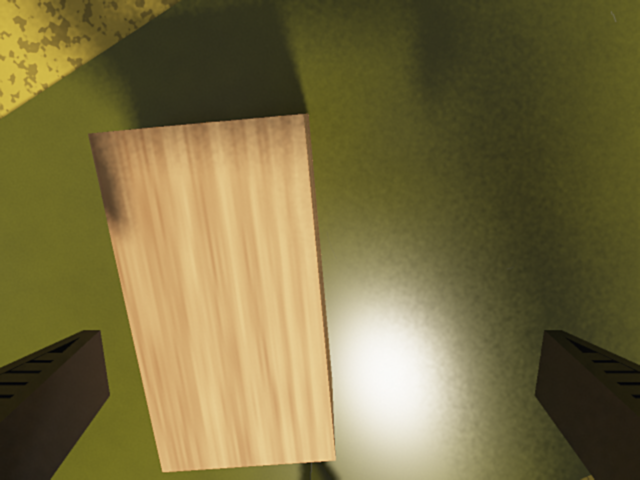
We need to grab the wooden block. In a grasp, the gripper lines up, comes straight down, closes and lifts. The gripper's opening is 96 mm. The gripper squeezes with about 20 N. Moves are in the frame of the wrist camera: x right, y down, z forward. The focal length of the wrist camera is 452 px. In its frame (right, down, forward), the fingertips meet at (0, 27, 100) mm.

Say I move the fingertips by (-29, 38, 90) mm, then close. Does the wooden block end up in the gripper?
Yes.
